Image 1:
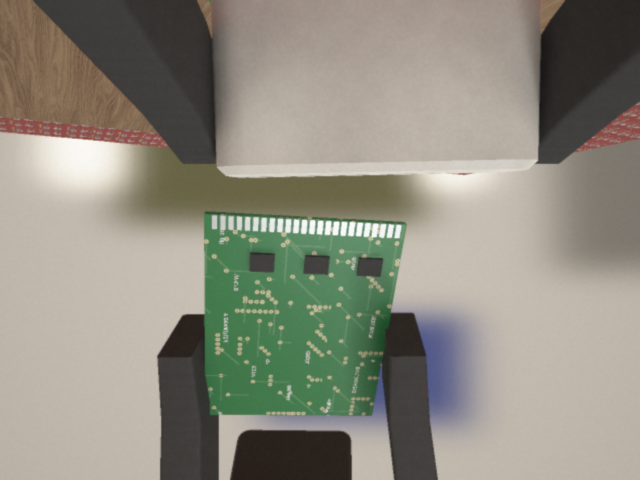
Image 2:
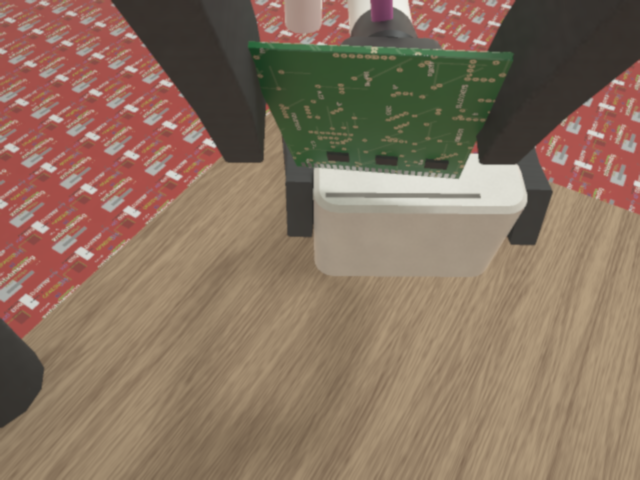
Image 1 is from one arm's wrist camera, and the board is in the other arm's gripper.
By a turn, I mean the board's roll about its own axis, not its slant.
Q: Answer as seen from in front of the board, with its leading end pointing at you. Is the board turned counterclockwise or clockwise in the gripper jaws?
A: Counterclockwise
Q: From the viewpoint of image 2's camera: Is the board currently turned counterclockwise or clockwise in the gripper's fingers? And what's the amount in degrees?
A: Clockwise, 7.0°
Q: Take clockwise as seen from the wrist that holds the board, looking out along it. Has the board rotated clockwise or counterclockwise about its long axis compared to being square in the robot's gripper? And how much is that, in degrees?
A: Clockwise, 7.0°
